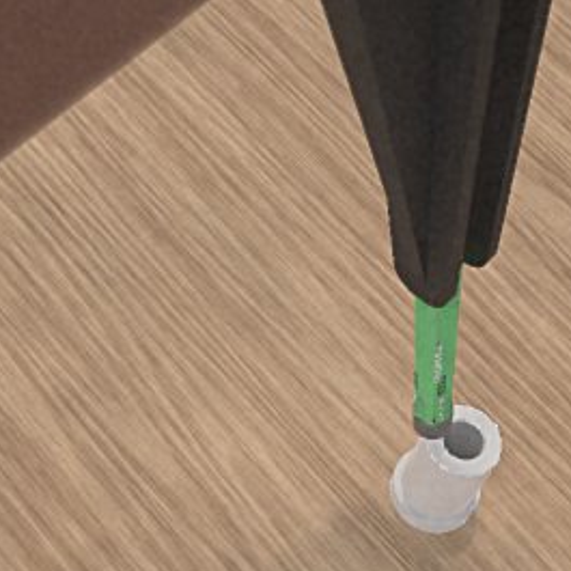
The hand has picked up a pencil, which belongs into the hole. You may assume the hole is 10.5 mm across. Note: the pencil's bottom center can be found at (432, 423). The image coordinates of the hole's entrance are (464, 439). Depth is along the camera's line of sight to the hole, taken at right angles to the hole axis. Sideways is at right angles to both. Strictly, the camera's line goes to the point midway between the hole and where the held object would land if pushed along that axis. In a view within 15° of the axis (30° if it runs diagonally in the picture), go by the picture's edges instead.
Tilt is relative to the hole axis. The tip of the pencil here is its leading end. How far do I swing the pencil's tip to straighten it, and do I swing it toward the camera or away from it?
10°, toward the camera

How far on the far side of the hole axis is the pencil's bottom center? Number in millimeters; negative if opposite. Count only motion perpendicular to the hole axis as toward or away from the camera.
-5

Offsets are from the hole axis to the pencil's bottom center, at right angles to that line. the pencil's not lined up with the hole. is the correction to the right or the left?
to the right

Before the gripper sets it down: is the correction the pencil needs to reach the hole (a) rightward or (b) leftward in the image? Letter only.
a

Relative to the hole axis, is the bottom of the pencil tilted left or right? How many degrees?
right, 10°
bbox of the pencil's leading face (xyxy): [416, 409, 448, 437]
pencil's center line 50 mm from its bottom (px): (437, 313)
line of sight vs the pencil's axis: 24°
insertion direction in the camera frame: [-0.23, 0.48, 0.85]
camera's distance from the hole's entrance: 24.2 cm
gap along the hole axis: 7 mm
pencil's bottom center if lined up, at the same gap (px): (472, 425)
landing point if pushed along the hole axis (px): (424, 437)
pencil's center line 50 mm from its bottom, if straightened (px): (496, 301)
